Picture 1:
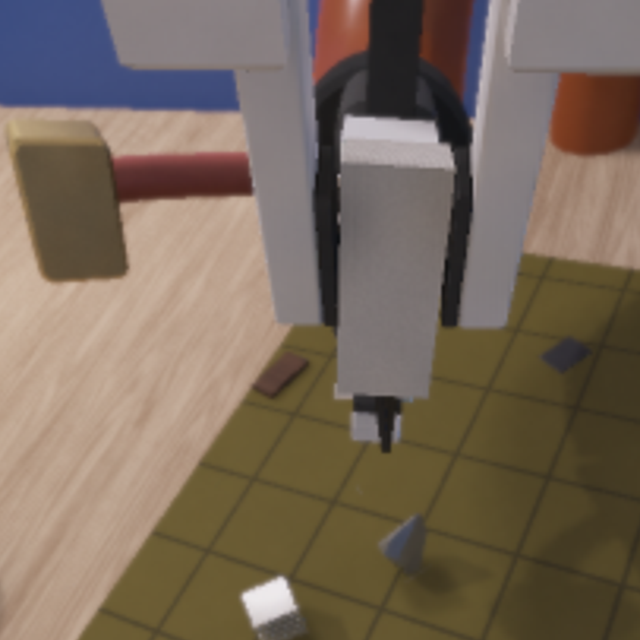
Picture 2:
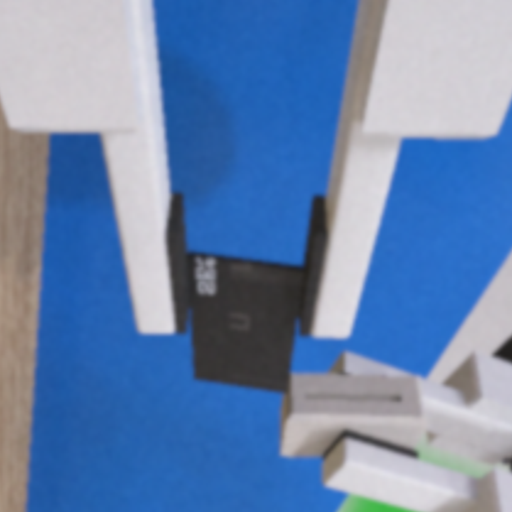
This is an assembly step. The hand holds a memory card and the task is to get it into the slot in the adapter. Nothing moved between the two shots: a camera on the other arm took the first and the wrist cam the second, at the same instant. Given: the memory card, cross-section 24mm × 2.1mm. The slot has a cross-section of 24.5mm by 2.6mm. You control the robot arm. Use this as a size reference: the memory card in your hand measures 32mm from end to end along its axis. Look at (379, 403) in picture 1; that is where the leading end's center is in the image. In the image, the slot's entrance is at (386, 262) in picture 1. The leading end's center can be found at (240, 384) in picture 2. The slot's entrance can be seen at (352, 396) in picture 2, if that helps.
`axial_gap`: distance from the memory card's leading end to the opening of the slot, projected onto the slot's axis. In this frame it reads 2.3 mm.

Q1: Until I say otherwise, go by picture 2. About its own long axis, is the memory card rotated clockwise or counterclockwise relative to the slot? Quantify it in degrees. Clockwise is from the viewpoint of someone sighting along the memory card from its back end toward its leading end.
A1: clockwise, 10°

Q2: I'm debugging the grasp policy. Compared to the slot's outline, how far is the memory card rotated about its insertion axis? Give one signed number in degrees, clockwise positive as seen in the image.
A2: 10°

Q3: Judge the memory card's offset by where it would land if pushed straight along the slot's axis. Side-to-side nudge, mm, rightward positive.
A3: 28 mm

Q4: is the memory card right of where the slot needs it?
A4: no

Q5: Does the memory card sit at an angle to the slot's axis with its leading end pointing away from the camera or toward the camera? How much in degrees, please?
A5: toward, 4°

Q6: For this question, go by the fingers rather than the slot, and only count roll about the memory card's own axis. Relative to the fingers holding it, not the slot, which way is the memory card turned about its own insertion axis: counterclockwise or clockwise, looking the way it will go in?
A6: Clockwise
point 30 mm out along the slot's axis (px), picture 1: (385, 209)
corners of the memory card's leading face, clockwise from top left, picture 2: (195, 374), (288, 389), (286, 394), (193, 380)
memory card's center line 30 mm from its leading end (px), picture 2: (244, 270)
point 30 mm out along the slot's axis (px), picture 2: (385, 293)
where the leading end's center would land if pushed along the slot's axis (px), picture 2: (240, 391)
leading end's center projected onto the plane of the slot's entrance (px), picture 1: (379, 409)
